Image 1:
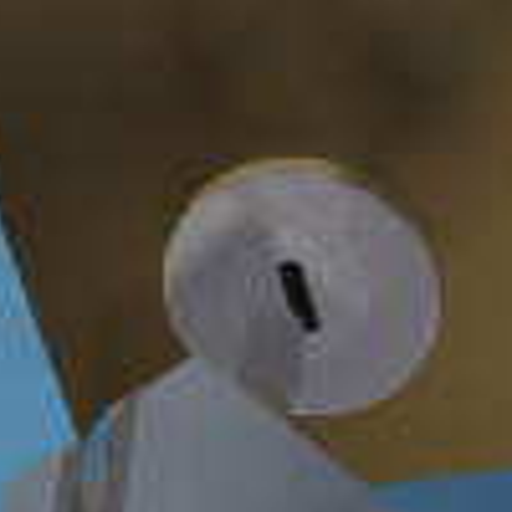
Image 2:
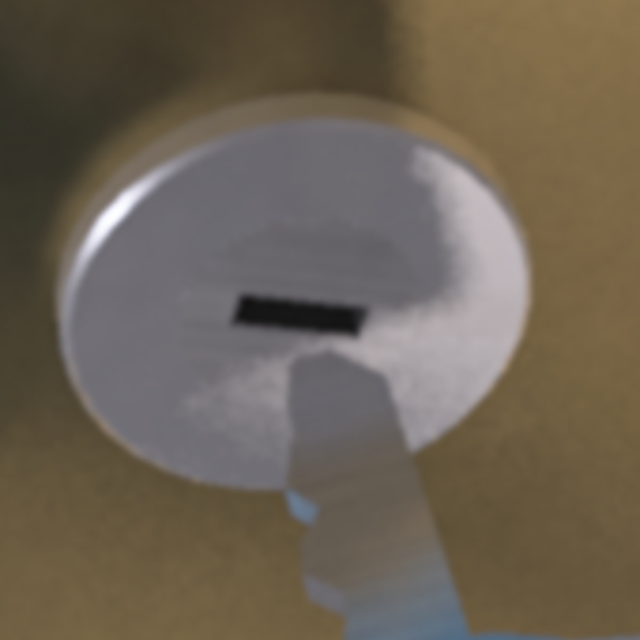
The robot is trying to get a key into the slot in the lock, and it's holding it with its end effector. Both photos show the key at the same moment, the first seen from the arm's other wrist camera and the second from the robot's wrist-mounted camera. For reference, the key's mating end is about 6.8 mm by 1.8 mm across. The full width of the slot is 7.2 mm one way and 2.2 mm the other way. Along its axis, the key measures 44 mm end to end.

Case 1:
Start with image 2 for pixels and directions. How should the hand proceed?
Tilt the key's back end 3° left, pivoting on its tip. Turn it 26° clockwise, as seen from its back end. Then guide it straight in.
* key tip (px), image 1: (289, 321)
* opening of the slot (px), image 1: (298, 297)
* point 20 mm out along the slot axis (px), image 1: (257, 425)
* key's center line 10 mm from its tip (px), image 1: (267, 379)
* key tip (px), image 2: (313, 366)
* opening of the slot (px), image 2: (300, 315)
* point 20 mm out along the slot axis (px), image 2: (359, 585)
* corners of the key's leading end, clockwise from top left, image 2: (291, 359), (329, 348), (335, 373), (297, 384)
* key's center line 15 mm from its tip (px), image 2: (374, 573)
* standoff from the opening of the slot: 4.2 mm
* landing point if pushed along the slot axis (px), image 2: (301, 314)
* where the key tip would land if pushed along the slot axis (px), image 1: (297, 296)
